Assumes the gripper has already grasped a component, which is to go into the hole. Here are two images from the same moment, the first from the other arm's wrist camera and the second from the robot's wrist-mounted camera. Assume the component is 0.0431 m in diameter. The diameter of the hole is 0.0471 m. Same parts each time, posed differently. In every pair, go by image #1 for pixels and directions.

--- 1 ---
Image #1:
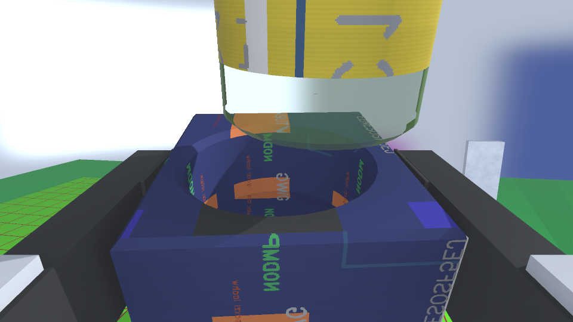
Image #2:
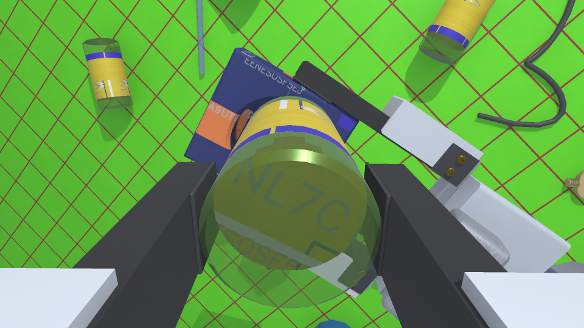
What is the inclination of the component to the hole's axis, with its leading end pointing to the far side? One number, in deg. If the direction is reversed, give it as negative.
0
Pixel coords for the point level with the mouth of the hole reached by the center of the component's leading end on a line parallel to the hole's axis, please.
(315, 164)

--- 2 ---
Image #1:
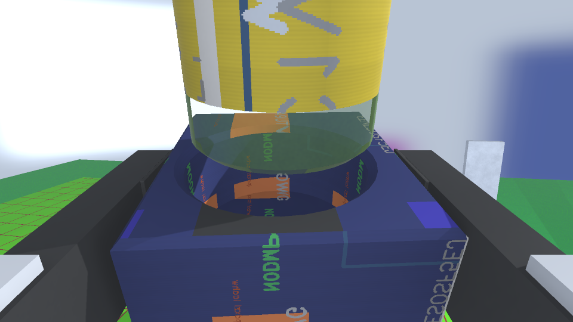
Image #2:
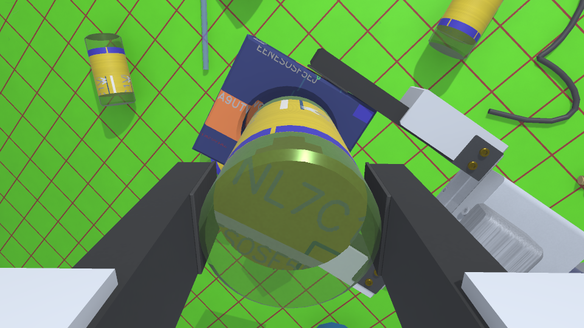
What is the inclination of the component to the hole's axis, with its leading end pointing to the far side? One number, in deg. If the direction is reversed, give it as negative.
0
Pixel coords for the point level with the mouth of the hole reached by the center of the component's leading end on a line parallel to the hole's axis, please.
(281, 160)

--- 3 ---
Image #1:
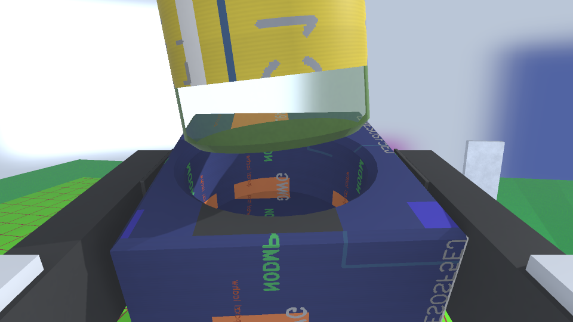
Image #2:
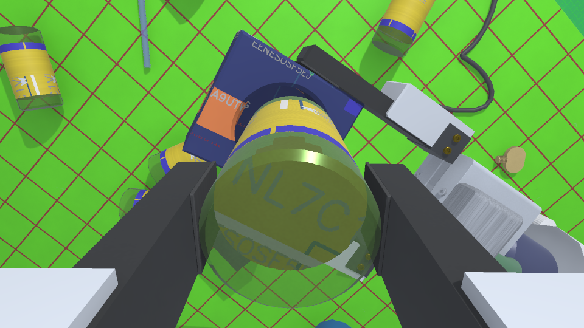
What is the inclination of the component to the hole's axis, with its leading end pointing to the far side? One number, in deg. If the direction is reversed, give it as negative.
-11
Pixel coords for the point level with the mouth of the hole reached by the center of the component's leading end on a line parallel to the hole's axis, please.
(278, 162)

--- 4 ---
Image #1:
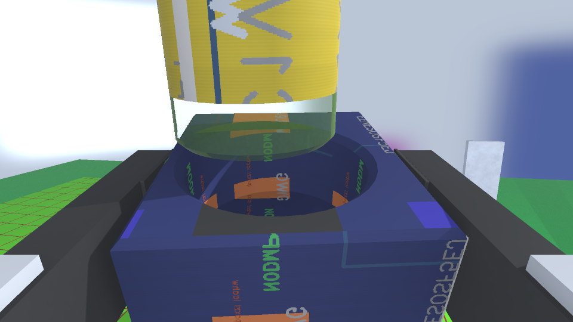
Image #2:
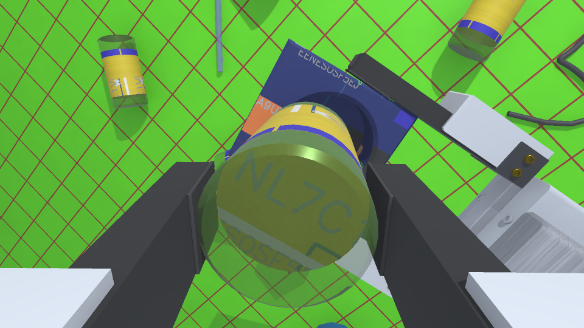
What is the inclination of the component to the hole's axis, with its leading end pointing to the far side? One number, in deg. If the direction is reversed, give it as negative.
-6
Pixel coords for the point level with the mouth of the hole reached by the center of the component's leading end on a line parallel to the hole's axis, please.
(257, 145)

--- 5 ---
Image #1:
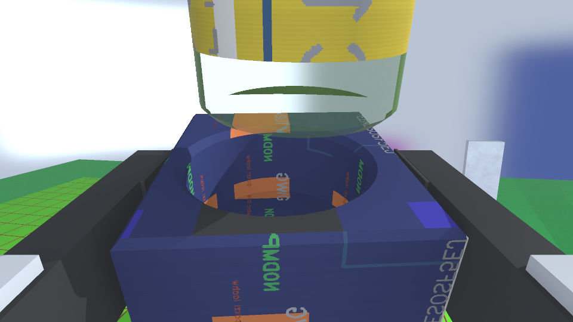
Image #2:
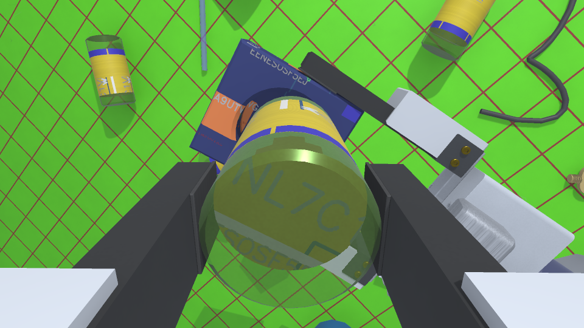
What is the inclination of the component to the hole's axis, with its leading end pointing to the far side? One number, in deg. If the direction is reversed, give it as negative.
0
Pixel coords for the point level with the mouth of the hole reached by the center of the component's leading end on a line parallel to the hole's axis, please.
(296, 164)
